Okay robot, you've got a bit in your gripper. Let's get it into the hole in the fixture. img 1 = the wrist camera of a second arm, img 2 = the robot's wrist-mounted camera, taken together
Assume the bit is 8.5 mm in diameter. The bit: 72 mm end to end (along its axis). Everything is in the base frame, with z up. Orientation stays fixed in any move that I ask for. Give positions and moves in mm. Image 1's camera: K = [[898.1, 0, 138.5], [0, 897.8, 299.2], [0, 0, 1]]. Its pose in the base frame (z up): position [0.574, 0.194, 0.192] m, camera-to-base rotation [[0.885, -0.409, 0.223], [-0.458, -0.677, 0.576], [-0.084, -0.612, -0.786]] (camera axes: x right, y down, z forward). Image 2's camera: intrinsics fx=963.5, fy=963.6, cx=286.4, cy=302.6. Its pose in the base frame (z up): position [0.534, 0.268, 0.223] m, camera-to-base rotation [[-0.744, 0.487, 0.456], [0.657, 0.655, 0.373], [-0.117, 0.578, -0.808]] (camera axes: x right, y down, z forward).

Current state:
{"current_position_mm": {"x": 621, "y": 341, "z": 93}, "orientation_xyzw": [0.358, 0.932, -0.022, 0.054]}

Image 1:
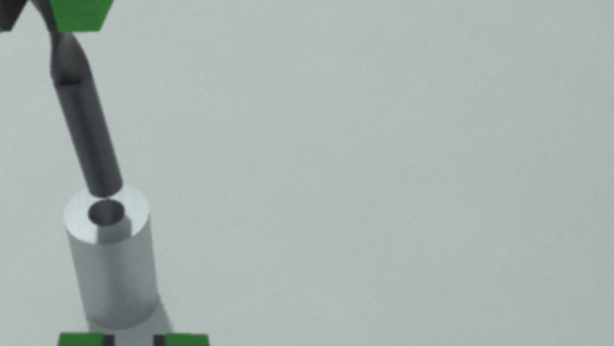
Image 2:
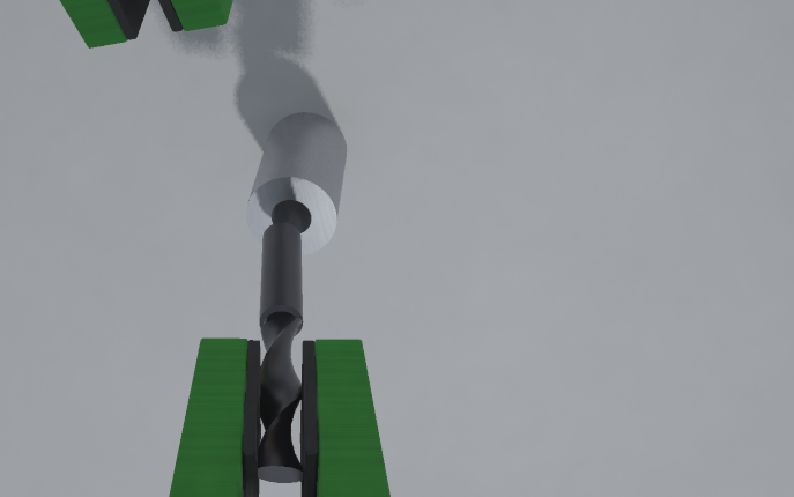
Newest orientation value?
[0.358, 0.932, -0.022, 0.054]

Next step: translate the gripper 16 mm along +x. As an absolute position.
{"x": 637, "y": 341, "z": 93}
